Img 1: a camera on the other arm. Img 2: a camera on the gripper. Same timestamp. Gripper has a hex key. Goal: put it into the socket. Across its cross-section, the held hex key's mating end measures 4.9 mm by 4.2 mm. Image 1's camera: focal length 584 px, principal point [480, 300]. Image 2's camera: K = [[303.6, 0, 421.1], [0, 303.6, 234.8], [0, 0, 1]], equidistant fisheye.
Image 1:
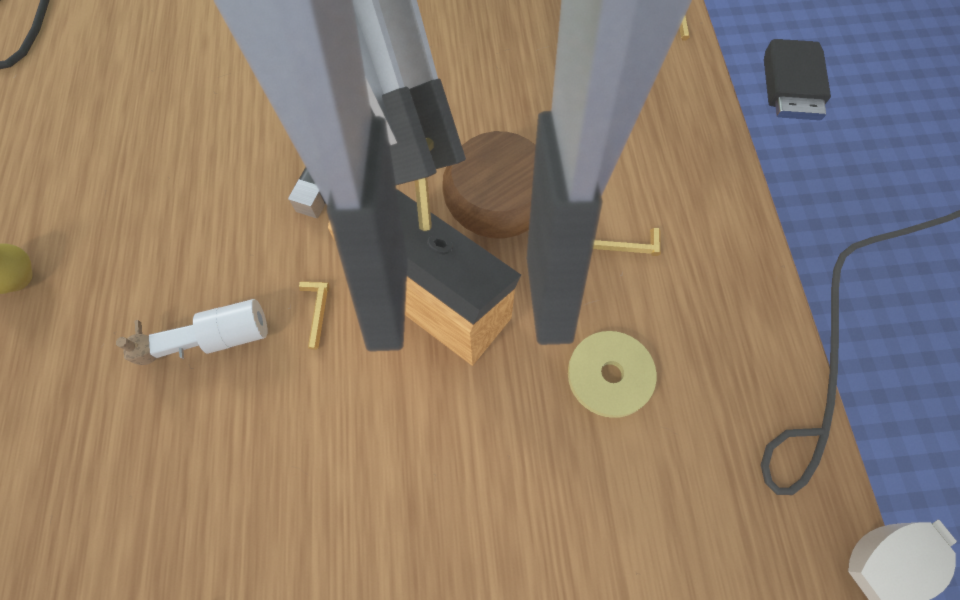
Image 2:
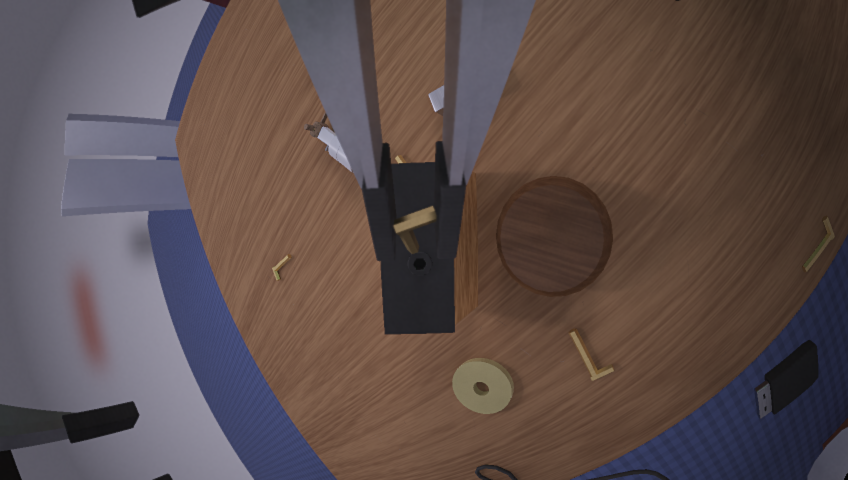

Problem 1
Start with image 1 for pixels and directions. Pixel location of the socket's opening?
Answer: [440, 242]
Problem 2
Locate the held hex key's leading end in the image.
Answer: [425, 228]
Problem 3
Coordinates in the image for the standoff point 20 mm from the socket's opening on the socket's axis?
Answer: [453, 202]
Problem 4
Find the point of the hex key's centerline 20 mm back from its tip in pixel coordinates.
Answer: [421, 181]
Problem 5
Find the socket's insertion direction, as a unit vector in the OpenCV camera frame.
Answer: [-0.30, 0.69, 0.66]
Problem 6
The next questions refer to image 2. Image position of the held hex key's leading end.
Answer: [413, 248]
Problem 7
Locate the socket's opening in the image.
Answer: [419, 264]
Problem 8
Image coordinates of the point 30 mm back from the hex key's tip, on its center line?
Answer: [402, 225]
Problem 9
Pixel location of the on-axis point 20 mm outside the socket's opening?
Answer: [418, 273]
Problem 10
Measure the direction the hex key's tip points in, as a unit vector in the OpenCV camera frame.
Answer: [0.09, 0.27, 0.96]
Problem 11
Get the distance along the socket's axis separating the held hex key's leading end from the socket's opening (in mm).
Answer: 4 mm
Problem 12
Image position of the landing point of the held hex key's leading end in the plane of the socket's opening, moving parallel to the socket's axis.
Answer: [413, 247]
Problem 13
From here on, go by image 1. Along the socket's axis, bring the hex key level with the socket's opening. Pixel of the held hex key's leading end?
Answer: [423, 235]
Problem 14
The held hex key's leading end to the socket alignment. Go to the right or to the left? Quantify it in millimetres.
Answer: Right, 7 mm
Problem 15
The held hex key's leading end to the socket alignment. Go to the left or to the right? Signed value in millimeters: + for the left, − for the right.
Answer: -7
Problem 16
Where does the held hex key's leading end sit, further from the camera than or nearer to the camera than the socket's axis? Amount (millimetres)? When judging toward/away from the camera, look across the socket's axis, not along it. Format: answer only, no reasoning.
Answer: Further, 1 mm
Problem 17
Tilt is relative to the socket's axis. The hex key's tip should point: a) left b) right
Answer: a
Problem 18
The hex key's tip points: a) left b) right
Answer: b
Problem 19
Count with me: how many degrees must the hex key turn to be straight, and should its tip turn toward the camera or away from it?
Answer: 6 degrees, away from the camera.
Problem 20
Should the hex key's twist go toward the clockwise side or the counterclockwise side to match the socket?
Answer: clockwise
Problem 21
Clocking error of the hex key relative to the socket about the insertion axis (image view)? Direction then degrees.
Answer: CCW 18 deg
